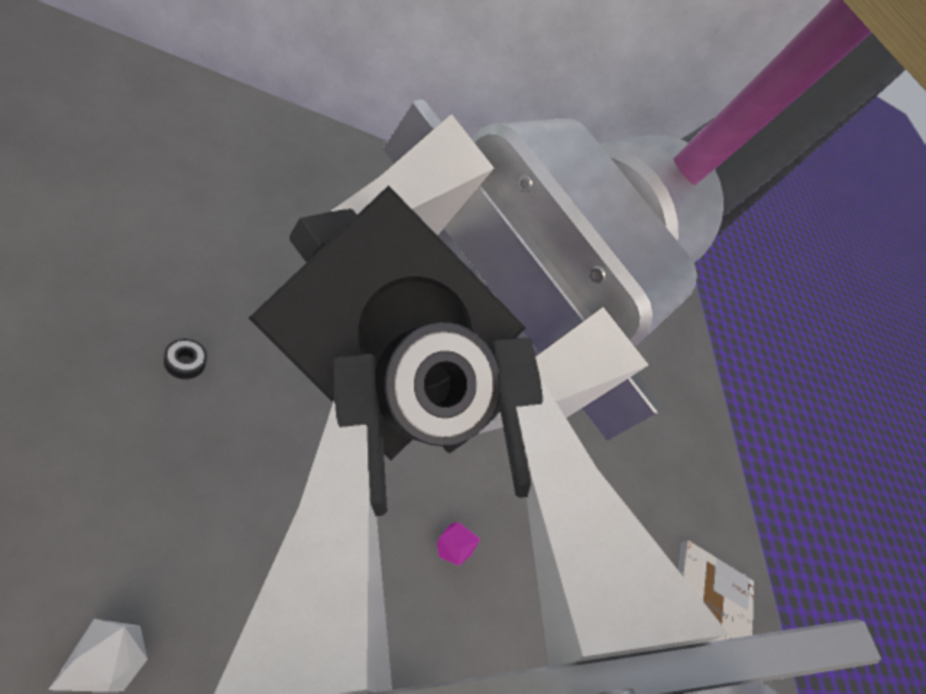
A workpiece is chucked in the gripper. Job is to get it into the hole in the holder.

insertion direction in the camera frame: [-0.08, -0.01, 1.00]
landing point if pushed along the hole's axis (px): (429, 382)
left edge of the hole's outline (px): (357, 333)
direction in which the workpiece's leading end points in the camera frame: [-0.39, 0.03, 0.92]

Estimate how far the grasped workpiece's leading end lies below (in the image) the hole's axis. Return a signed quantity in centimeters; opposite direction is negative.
1.08
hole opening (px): (415, 333)
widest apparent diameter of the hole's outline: 114 px
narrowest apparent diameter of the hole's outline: 113 px
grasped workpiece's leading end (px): (429, 383)

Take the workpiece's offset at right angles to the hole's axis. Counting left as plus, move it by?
3.0 mm

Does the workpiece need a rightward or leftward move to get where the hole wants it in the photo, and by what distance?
Leftward, 3.0 mm

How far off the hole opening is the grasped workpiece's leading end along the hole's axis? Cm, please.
Can't tell exactly from nearly end-on: probably 0.00 to 1.30 cm. A side view would settle it.
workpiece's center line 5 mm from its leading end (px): (438, 384)
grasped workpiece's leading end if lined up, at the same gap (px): (415, 332)
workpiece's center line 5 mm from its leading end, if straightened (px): (430, 385)

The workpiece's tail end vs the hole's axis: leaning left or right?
right
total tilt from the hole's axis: 19°
